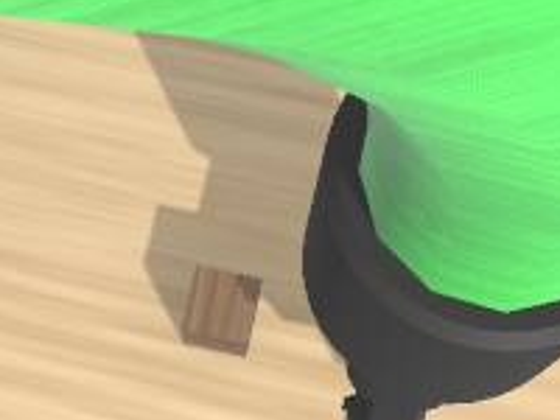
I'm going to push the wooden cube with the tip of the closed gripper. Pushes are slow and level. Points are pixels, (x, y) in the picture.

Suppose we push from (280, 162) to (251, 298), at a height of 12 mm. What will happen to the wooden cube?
It slides, and turns clockwise by about 20° (seen from above).
